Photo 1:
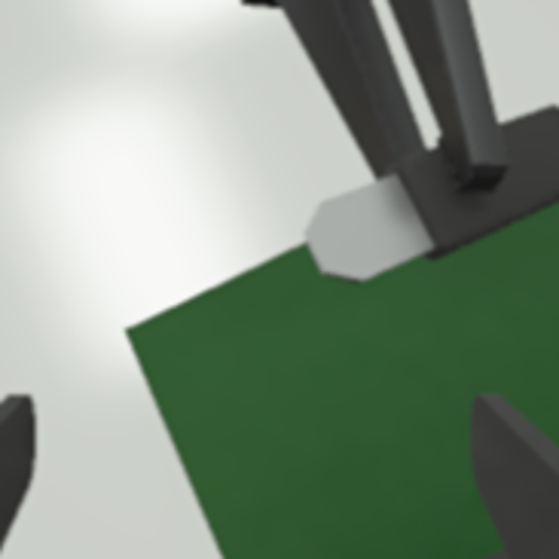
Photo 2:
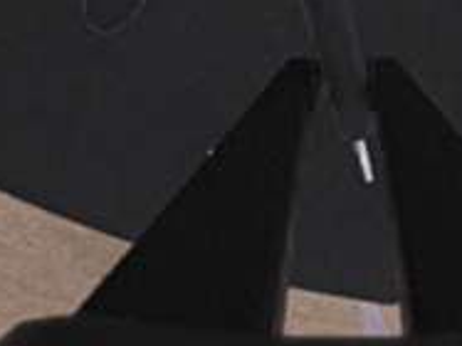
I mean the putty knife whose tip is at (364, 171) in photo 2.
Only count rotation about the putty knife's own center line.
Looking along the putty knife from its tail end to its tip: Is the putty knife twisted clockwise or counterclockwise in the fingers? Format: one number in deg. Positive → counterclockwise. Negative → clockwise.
16
